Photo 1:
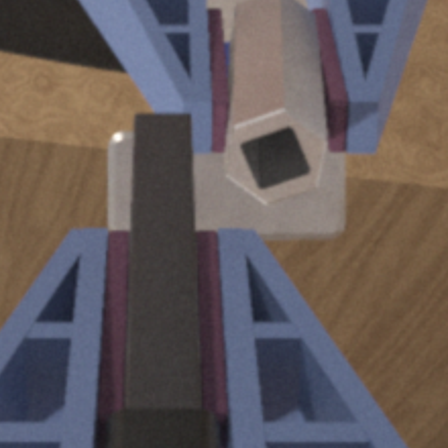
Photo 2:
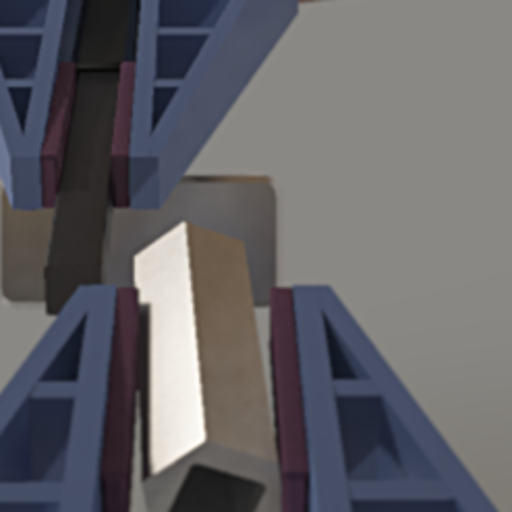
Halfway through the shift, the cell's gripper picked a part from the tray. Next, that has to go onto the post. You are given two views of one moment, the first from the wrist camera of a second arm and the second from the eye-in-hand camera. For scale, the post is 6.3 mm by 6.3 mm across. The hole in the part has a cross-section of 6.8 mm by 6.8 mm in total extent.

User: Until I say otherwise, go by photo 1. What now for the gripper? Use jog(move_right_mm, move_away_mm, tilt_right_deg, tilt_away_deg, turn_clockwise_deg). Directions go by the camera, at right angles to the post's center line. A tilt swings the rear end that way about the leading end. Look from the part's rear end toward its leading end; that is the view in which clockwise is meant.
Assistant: jog(-12.7, -8.8, -3, 0, -23)

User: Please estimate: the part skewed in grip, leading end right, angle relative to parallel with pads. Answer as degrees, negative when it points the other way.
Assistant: -3
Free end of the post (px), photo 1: (162, 138)
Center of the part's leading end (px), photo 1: (275, 158)
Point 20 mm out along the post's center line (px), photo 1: (162, 66)
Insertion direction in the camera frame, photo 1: [0.00, 0.42, -0.91]
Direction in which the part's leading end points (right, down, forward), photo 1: [-0.05, 0.42, -0.91]
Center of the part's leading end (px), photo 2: (193, 275)
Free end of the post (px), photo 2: (73, 290)
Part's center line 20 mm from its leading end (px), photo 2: (203, 379)
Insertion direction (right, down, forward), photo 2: [-0.02, -0.43, 0.90]
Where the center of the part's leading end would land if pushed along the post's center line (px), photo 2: (193, 227)
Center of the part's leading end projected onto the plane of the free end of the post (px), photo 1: (281, 201)
